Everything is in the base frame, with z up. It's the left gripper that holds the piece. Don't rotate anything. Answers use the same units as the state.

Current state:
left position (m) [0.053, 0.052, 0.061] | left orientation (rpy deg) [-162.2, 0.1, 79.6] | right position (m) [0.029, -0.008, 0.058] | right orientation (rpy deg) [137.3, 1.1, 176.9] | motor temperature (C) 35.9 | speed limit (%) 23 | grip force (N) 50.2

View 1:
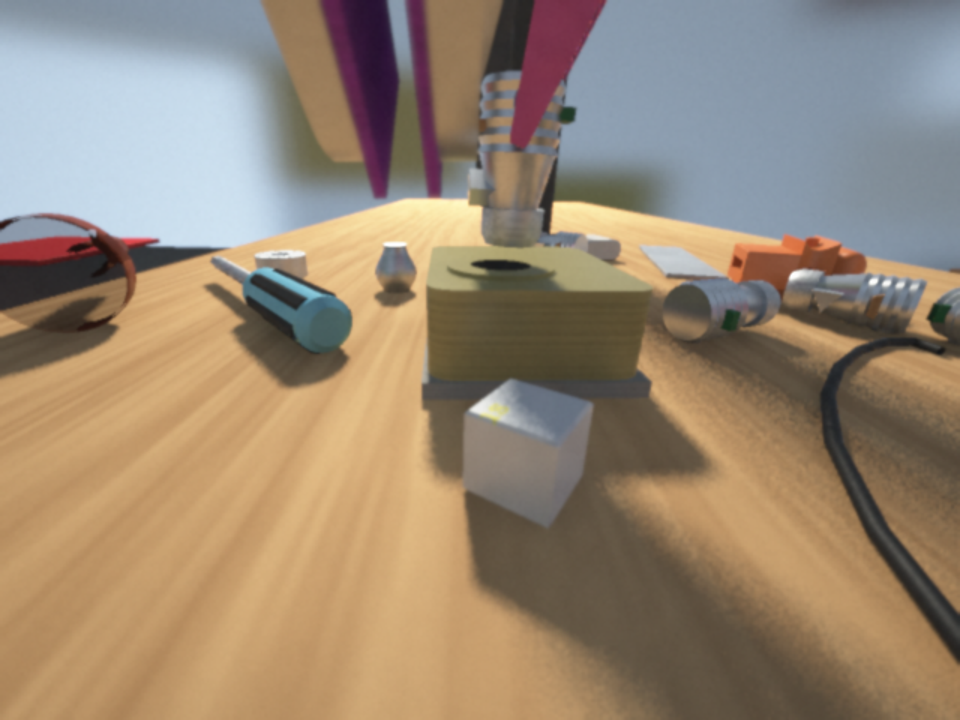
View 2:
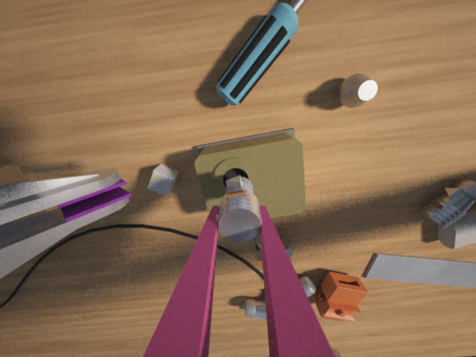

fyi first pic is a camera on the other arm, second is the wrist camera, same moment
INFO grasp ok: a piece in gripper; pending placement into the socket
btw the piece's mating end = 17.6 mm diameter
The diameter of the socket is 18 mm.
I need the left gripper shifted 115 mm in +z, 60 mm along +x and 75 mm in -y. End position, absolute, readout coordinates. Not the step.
[0.113, -0.023, 0.176]
